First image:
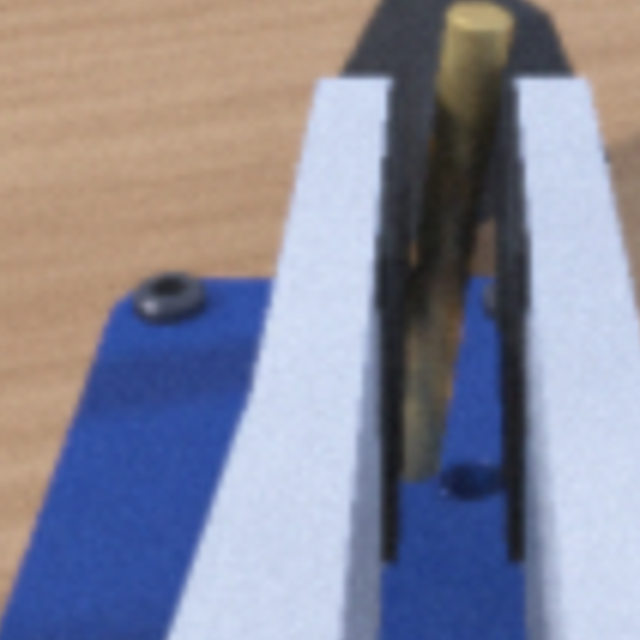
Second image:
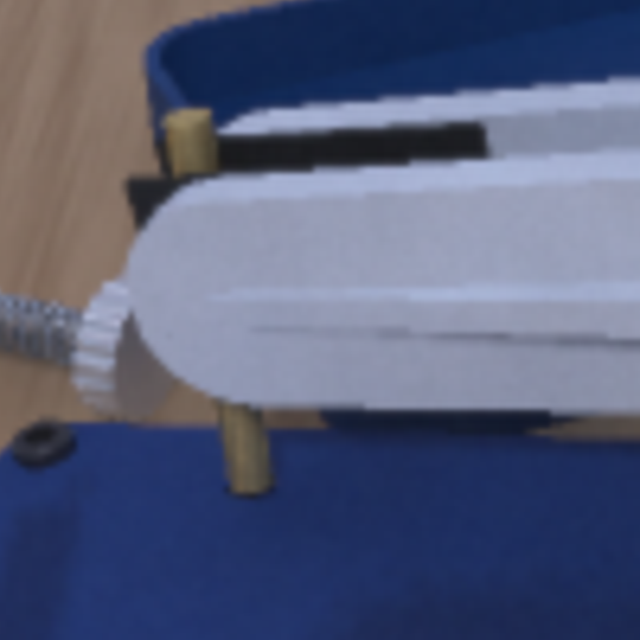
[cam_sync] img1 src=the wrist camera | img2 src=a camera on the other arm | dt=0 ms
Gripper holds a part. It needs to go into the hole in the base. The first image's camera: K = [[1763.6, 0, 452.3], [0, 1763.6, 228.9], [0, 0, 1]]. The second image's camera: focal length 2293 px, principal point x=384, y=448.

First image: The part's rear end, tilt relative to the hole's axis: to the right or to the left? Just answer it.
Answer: Right
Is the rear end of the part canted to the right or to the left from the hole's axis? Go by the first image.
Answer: Right
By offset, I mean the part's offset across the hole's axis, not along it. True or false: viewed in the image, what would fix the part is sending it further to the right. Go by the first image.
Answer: True
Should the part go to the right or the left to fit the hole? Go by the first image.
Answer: It should go to the right.
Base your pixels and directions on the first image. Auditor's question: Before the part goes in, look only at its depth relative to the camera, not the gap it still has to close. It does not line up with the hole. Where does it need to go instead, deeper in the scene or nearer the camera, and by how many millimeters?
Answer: Deeper in the scene, 2.5 mm
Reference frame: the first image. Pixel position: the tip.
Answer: x=411, y=466
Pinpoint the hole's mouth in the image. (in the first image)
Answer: x=471, y=478
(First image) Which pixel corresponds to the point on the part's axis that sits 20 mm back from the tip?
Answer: x=445, y=246
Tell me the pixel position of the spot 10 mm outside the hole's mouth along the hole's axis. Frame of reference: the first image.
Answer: x=471, y=374
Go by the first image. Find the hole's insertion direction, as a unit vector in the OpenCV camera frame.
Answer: [0.01, 0.87, 0.49]
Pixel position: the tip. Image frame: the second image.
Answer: x=252, y=485
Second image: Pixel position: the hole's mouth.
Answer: x=251, y=482
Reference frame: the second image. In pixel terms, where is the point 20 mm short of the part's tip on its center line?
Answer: x=219, y=298
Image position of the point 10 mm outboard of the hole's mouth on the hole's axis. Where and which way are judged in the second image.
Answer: x=229, y=400
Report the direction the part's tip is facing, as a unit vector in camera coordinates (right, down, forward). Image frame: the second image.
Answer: [0.13, 0.89, 0.44]
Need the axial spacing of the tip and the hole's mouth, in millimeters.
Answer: 3.1 mm
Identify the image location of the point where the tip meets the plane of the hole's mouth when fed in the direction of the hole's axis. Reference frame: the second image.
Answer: x=259, y=511
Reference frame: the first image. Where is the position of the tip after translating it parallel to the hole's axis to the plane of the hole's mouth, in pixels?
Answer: x=412, y=498
